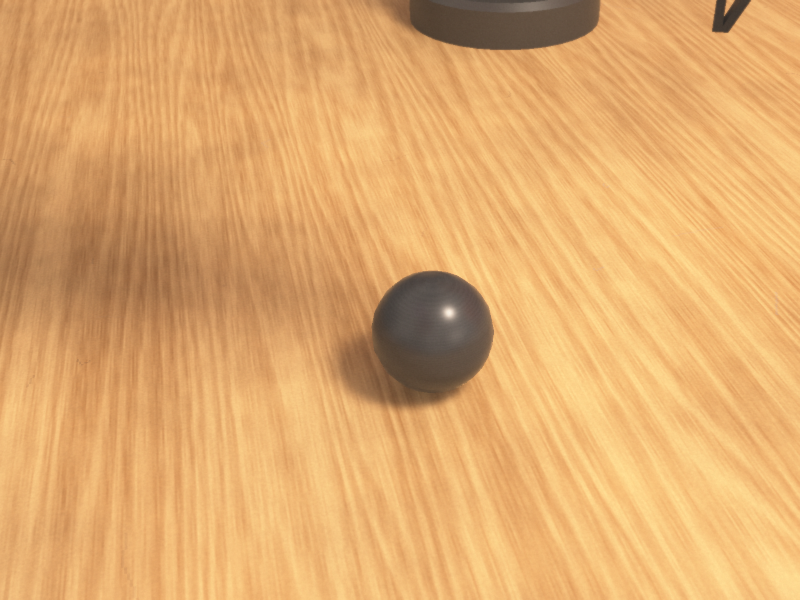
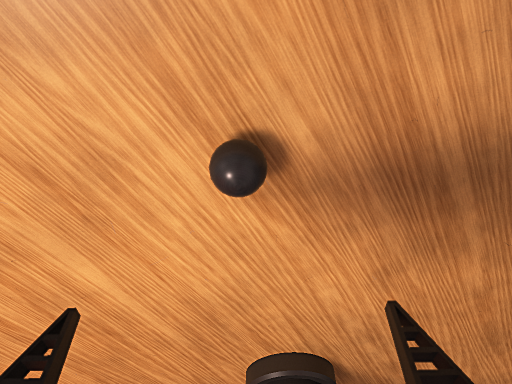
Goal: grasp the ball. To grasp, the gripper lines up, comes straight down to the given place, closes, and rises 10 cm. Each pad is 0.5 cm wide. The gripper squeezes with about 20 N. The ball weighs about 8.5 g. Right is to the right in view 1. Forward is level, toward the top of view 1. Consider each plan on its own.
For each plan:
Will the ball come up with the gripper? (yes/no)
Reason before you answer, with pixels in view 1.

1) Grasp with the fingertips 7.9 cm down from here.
Open fingertips: (232, 292) and (661, 358)
Their height above the table: 1.7 cm
Way in: clear.
The fingers overlap it by 1.3 cm from their tips.
Width at the pads: 2.9 cm
Once gripped, the pads press on it about 10° from head-on.
Weight: about 8.5 g
Center of mass: (432, 331), 0.1 cm horizontally from the middle of where it's gripped
The pads can hold that.
Answer: yes

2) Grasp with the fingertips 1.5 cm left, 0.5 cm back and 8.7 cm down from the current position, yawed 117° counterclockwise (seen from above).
Open fingertips: (343, 249) and (419, 523)
Their height above the table: 0.9 cm
Way in: clear.
The fingers overlap it by 1.5 cm from their tips.
They meet a corner or a slope.
That's too steep for friction to hold.
Answer: no

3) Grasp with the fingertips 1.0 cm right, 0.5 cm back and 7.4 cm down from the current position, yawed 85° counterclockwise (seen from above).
Open fingertips: (394, 470) and (539, 213)
Their height above the table: 2.1 cm
Way in: clear.
The fingers overlap it by 0.5 cm from their tips.
They meet a corner or a slope.
That's too steep for friction to hold.
Answer: no

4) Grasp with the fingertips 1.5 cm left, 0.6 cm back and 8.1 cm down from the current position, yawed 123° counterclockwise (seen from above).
Open fingertips: (323, 237) and (442, 502)
Their height above the table: 1.4 cm
Way in: clear.
The fingers overlap it by 0.8 cm from their tips.
They meet a corner or a slope.
That's too steep for friction to hold.
Answer: no

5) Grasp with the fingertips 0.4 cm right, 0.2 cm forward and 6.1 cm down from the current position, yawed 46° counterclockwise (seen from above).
Open fingertips: (238, 328) and (629, 198)
Their height above the table: 3.5 cm
Way in: clear.
Between the pads: nothing. They close 0.5 cm short of it.
Answer: no
